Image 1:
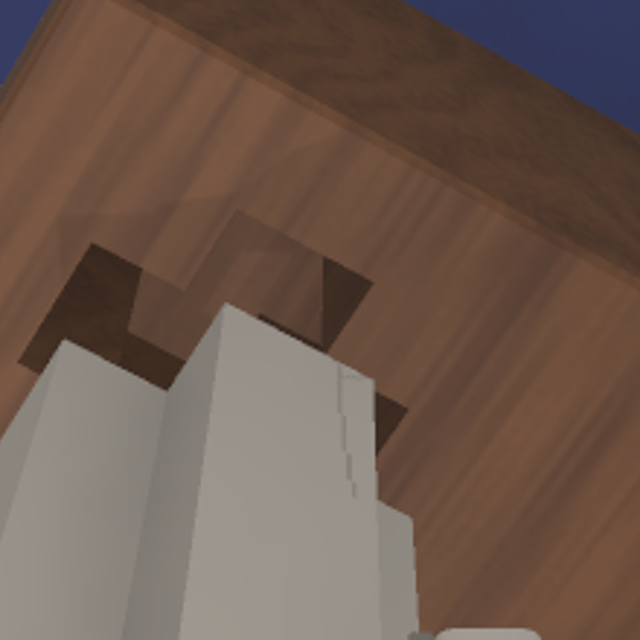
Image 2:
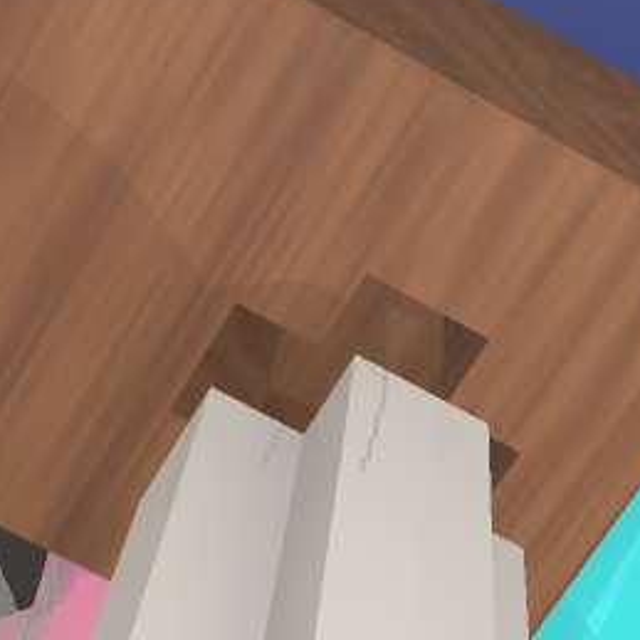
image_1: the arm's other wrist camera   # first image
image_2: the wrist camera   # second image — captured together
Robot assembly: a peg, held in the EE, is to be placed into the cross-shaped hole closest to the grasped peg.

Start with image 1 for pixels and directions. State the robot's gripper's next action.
It's lined up and straight, so push it straight in.
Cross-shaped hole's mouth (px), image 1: (214, 386)
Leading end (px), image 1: (199, 492)
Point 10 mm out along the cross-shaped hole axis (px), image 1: (199, 491)
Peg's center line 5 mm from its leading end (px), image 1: (190, 554)
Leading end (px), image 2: (332, 525)
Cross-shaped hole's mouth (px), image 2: (345, 432)
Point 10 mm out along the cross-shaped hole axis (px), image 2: (332, 525)
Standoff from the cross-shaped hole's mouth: 0.0100 m
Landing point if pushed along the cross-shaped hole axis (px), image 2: (345, 432)
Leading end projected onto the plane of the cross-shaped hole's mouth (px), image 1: (214, 386)
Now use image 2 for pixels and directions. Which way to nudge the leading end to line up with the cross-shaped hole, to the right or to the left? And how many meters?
0.0000 m
